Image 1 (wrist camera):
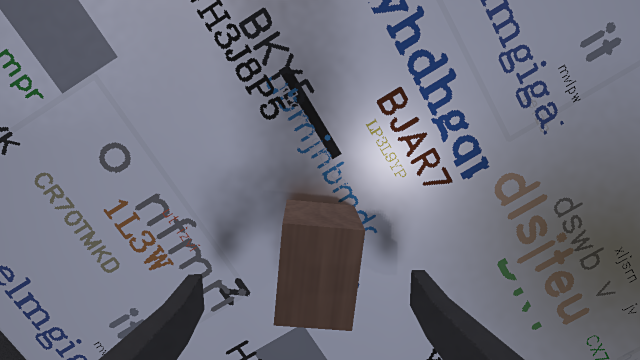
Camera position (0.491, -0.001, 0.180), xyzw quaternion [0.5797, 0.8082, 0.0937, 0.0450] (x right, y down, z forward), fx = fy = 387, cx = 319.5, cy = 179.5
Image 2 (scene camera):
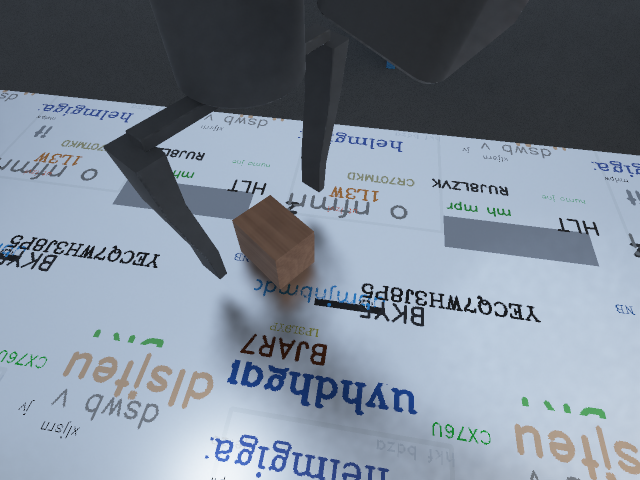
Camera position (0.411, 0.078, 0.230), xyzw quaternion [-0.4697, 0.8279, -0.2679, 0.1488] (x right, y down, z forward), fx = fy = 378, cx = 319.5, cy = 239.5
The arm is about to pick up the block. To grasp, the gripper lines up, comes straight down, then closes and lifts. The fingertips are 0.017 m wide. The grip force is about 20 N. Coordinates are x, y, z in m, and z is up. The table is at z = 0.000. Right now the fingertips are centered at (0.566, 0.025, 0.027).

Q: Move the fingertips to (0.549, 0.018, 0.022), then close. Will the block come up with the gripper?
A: Yes

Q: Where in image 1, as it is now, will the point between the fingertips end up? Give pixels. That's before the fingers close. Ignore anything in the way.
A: (303, 245)

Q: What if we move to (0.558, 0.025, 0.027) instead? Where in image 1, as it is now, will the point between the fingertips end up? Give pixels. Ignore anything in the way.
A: (313, 273)
